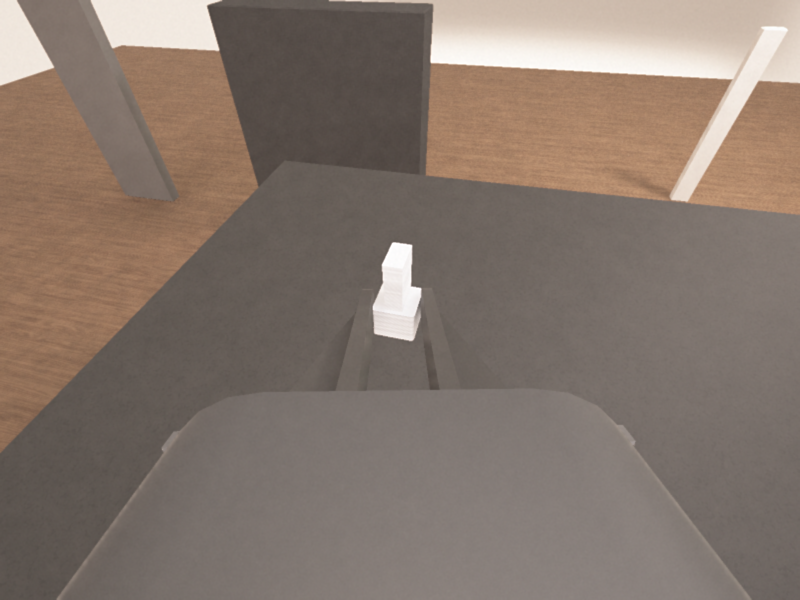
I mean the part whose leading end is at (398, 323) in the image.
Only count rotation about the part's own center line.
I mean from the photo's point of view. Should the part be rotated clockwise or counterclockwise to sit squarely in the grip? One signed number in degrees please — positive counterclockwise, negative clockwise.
15
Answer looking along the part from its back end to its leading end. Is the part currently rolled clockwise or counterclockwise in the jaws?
Clockwise
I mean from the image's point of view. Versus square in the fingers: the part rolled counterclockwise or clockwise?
Clockwise
